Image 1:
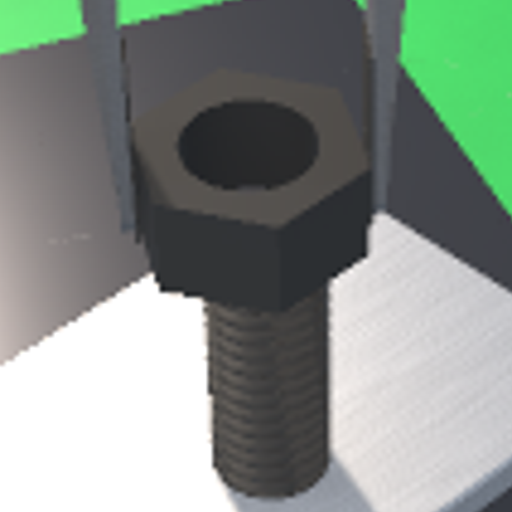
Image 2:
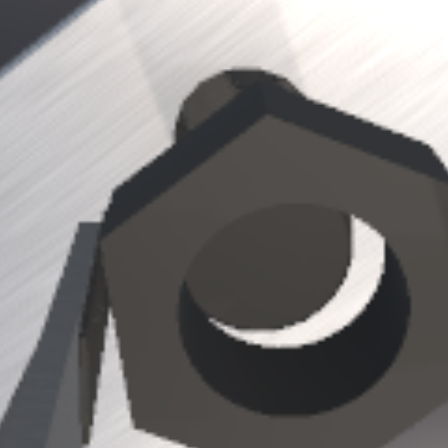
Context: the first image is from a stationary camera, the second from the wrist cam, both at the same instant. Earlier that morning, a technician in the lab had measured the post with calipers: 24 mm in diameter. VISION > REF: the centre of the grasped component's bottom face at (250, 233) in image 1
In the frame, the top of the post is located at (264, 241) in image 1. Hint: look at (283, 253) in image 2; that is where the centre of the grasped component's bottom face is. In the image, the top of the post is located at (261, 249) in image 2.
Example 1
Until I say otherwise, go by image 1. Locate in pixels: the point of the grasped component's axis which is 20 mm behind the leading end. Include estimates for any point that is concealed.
(248, 146)

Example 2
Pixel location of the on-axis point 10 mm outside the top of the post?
(263, 197)

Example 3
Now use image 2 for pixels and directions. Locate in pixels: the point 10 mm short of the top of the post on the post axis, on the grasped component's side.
(265, 279)

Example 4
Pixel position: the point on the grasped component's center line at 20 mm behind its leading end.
(294, 312)

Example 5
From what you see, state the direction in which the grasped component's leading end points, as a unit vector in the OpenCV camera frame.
[0.01, -0.14, 0.99]

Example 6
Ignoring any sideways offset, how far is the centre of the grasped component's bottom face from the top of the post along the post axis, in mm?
2 mm

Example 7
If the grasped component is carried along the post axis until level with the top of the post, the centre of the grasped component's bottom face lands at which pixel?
(282, 247)

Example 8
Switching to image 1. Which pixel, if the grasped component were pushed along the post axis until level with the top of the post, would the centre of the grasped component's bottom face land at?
(250, 243)

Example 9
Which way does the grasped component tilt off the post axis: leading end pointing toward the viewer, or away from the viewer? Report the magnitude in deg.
Away, 2 degrees

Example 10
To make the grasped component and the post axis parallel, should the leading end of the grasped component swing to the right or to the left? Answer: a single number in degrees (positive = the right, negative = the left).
1

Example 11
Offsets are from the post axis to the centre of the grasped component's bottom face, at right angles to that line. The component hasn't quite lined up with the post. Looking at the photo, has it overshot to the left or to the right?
It has overshot to the left.
